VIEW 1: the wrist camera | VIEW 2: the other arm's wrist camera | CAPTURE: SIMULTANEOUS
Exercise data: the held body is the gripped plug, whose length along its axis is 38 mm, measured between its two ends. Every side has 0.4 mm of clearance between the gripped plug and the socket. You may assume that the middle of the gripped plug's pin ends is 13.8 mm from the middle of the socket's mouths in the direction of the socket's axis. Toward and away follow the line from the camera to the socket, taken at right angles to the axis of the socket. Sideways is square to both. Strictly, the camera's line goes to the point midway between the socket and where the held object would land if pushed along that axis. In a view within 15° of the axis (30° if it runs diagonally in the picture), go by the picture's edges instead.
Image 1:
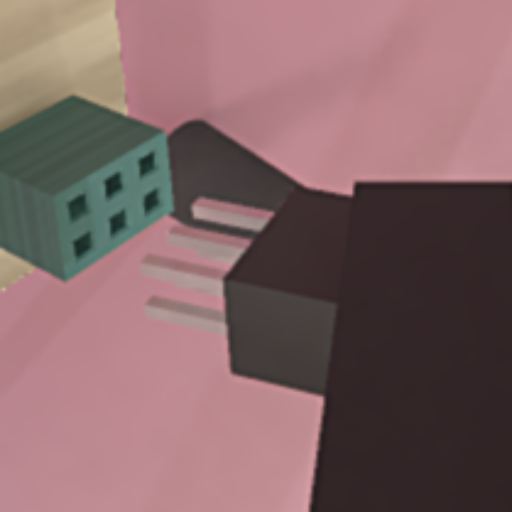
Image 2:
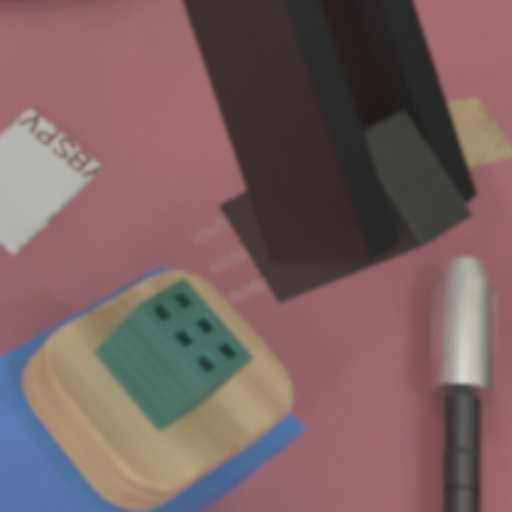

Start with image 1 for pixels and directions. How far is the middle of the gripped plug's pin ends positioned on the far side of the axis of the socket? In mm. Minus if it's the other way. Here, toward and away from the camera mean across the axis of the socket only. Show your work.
Image 1: tip at (173, 255), socket at (117, 204)
Image 2: tip at (225, 261), socket at (195, 330)
Let g be the gap along the axis, d the offset away from image 1's camera, and s the offset downward in image 1
s ≈ 2.3 mm
In image 1 it looks 7.6 mm out along the axis: 0.75 g + 0.67 d - 0.01 s = 7.6
In image 2 it looks 10.8 mm out along the axis: 0.67 g - 0.62 d - 0.41 s = 10.8
Solving: g = 13.8 mm, d = -4.0 mm
Final answer: -4.0

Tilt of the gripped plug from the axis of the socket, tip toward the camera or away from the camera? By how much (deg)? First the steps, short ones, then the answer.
If it were straight, the gripped plug would be seen about 52° from end-on
It's seen about 63° from end-on
Its tail end leans 63 - 52 = 11° away from the camera, so its tip points toward the camera
Final answer: Toward, 11 degrees

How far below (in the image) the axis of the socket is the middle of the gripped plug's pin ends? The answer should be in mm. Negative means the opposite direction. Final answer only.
+2.3

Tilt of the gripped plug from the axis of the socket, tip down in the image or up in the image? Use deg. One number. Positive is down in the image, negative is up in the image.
+11
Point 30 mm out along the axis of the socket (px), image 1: (321, 297)
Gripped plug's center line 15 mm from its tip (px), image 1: (304, 283)
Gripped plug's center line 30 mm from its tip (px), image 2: (369, 196)
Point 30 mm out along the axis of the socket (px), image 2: (296, 231)
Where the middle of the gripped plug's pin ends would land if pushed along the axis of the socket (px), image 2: (182, 305)
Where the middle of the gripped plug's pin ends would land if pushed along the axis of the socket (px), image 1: (85, 213)

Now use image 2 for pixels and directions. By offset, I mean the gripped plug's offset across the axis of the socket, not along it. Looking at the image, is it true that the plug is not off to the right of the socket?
Yes

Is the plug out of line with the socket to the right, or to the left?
left
